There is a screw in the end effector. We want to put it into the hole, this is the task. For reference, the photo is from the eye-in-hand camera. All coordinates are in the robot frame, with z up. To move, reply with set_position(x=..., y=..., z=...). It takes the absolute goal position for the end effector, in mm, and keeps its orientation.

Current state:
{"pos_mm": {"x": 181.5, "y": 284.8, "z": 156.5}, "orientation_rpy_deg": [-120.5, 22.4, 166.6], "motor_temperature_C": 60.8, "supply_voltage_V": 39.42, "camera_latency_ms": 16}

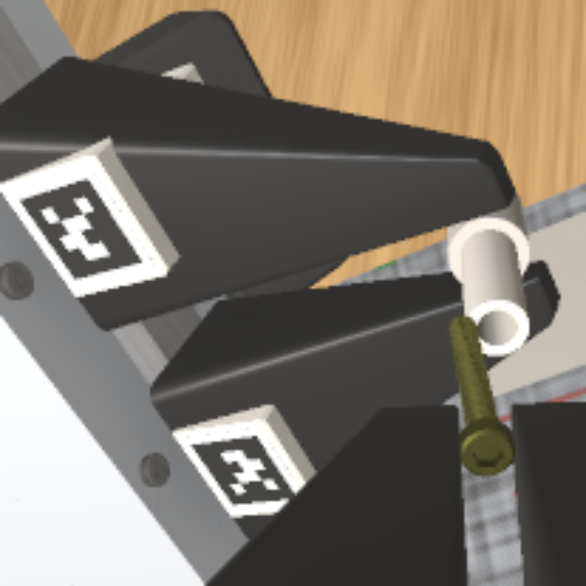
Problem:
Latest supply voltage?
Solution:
39.42 V
